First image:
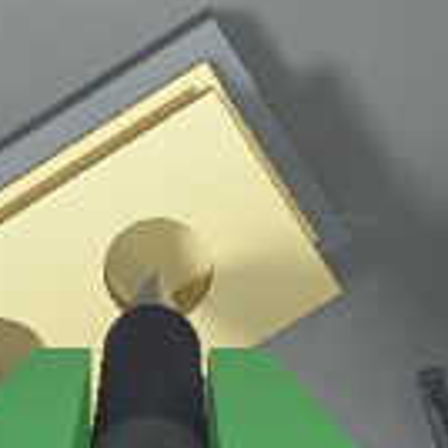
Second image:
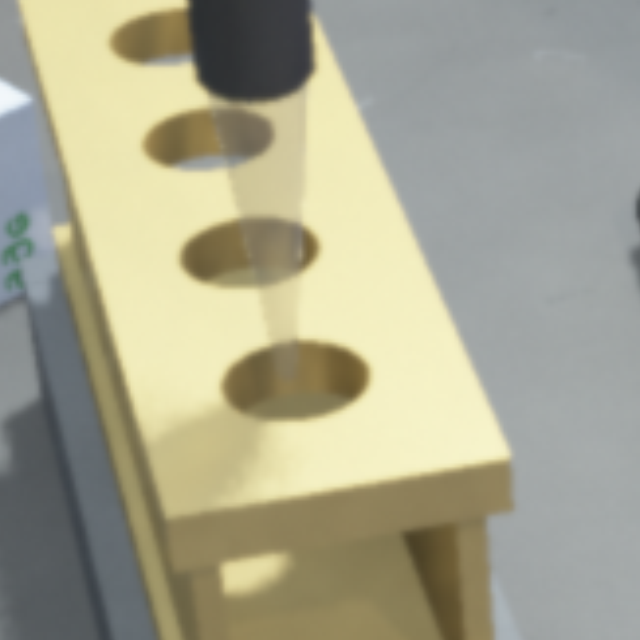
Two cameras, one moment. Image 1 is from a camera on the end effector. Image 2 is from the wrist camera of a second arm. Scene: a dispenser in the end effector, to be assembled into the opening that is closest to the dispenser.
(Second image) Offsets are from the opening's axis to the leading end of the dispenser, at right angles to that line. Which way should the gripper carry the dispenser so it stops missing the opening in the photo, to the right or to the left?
It should carry it to the right.

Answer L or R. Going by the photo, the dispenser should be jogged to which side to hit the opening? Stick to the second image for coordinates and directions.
R

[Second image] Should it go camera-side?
Yes.
